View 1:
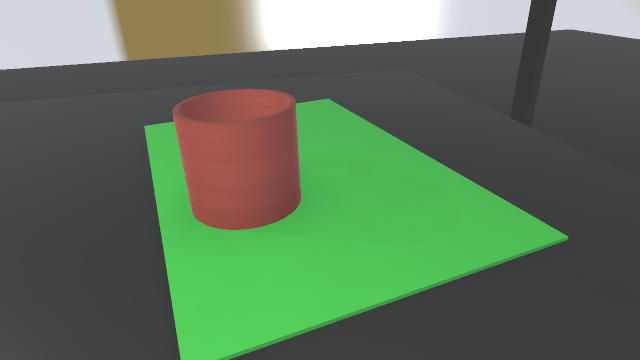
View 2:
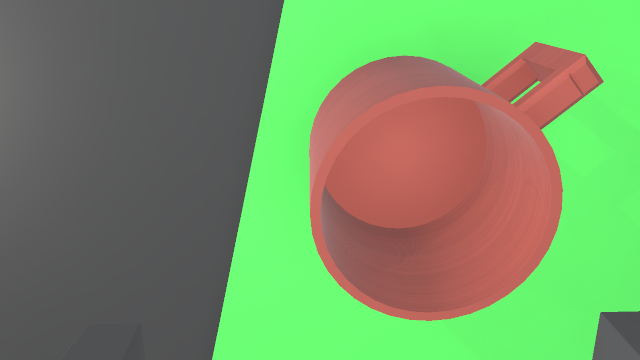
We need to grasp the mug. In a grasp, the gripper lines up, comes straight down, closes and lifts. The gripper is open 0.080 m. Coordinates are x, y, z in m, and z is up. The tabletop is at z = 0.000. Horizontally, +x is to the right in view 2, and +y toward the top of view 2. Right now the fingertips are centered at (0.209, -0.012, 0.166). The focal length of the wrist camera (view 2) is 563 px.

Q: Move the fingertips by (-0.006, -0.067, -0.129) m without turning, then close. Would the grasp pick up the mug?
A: No.

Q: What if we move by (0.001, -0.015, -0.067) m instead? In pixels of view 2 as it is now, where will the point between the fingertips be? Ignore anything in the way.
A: (348, 253)

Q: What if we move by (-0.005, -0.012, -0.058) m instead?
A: (331, 257)
